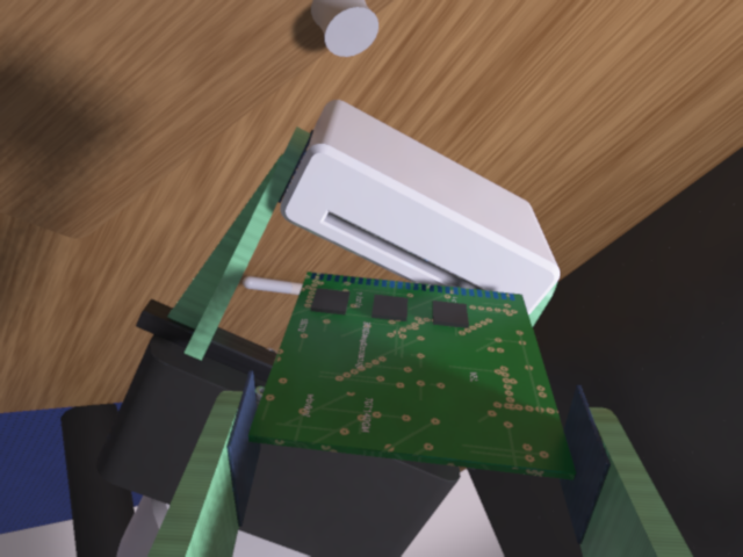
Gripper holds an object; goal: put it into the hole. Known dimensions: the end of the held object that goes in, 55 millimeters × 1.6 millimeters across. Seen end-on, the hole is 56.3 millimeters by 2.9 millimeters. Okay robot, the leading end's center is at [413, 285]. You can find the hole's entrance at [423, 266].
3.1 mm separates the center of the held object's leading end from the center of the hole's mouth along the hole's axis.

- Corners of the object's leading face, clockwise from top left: [310, 271], [519, 293], [518, 298], [310, 276]
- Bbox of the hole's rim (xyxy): [323, 212, 518, 315]
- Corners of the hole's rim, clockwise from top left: [328, 212], [518, 307], [511, 315], [323, 221]
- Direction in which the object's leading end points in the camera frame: [0.09, -0.48, 0.87]
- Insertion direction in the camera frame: [0.05, -0.52, 0.85]
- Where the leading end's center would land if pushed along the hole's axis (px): [413, 278]
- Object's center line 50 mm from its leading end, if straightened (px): [418, 426]

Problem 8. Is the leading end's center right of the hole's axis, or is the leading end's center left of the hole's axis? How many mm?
Left, 2.8 mm

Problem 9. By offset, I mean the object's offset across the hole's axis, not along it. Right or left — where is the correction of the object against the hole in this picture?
Right

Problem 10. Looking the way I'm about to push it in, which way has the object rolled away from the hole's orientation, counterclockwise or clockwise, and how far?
Counterclockwise, 24°.

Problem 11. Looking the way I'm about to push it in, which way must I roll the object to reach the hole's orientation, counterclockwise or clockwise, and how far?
Clockwise, 24°.

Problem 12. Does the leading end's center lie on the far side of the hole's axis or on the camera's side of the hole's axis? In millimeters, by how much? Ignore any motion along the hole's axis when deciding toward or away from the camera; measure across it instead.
Far side, 3.6 mm

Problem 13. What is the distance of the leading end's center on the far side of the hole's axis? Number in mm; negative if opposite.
3.6

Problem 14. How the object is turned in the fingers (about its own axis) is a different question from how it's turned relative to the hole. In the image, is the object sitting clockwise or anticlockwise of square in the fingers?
clockwise

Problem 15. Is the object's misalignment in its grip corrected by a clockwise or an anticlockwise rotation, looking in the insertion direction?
Anticlockwise

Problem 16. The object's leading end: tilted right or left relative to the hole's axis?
Right

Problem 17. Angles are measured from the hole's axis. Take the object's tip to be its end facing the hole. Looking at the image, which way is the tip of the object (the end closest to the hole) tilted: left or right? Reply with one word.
right

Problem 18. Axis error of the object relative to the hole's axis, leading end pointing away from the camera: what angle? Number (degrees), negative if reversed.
3

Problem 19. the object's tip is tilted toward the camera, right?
no
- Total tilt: 4 deg
